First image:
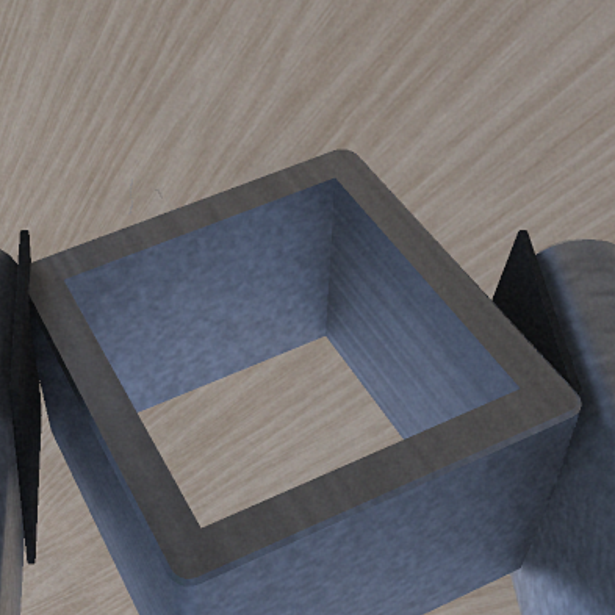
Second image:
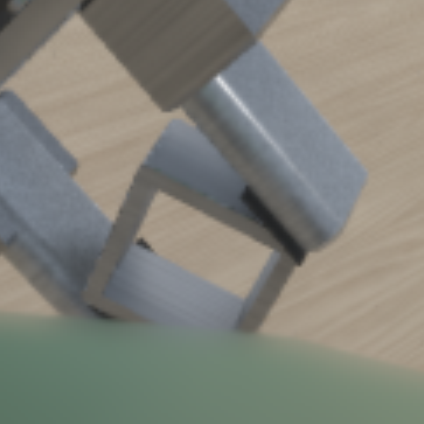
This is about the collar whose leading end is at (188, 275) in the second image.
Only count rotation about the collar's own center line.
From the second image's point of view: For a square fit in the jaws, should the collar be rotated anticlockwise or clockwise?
Clockwise

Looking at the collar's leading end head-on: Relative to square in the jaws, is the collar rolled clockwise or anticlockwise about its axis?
Anticlockwise

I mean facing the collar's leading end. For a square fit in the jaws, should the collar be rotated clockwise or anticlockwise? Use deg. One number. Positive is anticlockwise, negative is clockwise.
-23

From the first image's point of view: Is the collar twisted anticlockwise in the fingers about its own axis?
Yes
